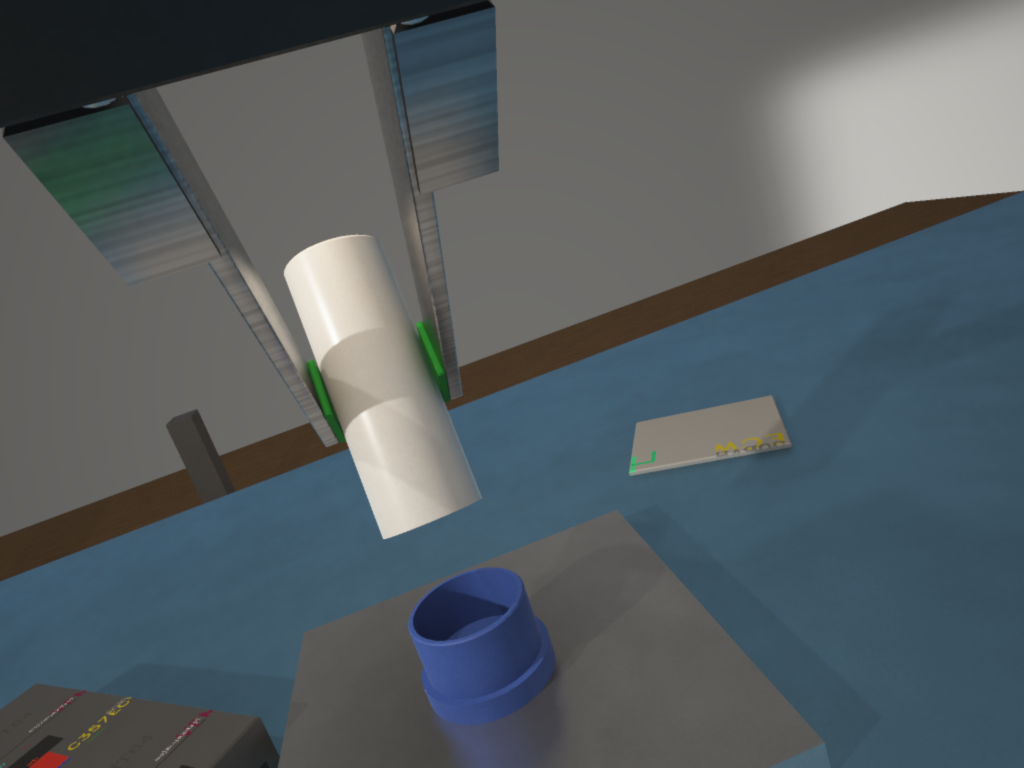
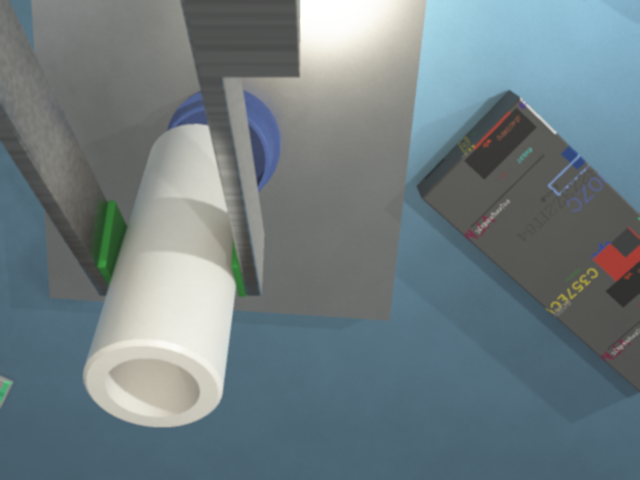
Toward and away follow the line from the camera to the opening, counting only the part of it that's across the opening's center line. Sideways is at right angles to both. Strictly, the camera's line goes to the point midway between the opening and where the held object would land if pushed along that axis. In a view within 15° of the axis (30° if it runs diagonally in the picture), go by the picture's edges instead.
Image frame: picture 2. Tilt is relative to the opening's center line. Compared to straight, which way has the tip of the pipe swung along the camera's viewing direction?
Toward the camera

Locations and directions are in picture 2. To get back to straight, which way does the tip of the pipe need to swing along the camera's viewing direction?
Away from the camera

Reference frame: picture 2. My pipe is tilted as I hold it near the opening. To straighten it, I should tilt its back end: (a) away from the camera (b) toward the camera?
b

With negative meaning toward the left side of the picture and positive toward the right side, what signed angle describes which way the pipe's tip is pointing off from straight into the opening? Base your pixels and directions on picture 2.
-11°

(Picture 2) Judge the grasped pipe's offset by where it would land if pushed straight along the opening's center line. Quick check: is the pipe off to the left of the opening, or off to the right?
It's off to the left.

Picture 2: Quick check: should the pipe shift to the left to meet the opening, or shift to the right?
It should shift to the right.

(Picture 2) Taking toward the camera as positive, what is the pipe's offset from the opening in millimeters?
4.3 mm

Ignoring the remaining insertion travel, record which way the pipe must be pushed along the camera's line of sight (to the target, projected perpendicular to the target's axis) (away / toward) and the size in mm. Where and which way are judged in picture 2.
Away, 4.3 mm
